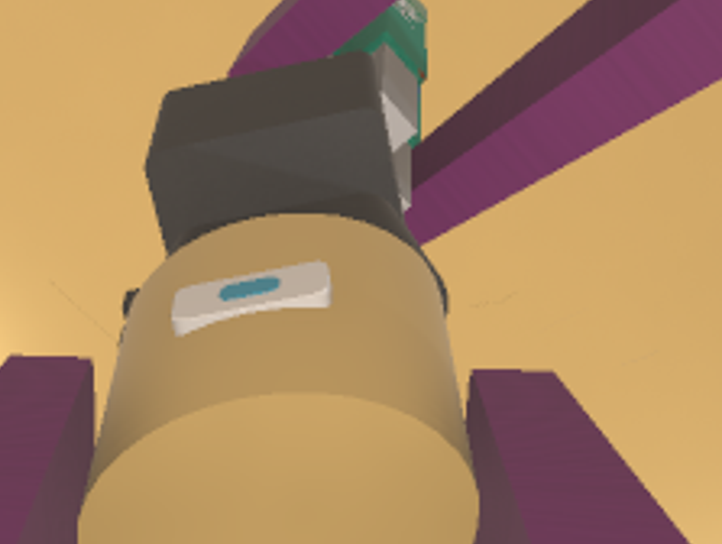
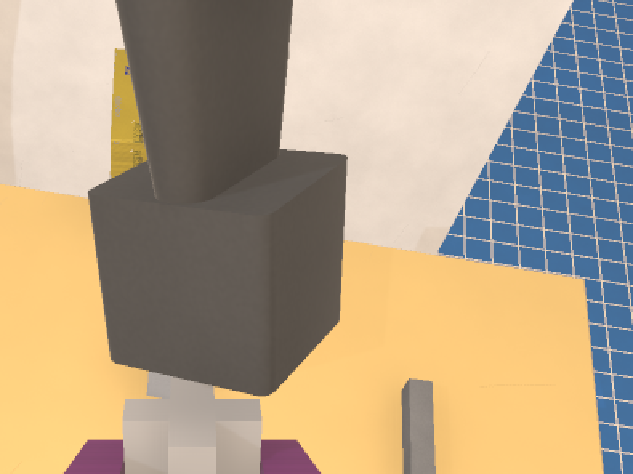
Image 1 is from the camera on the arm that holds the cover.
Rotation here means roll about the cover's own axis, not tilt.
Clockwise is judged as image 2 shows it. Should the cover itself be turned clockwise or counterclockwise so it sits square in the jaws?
Clockwise
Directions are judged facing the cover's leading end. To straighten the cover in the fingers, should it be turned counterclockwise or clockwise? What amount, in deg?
Counterclockwise, 13.8 degrees
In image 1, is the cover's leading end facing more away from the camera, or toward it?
Away
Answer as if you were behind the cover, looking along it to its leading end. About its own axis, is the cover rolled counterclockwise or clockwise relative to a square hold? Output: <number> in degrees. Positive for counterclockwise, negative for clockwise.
13.8
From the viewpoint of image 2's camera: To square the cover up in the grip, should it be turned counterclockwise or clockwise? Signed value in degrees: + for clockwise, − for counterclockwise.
13.8
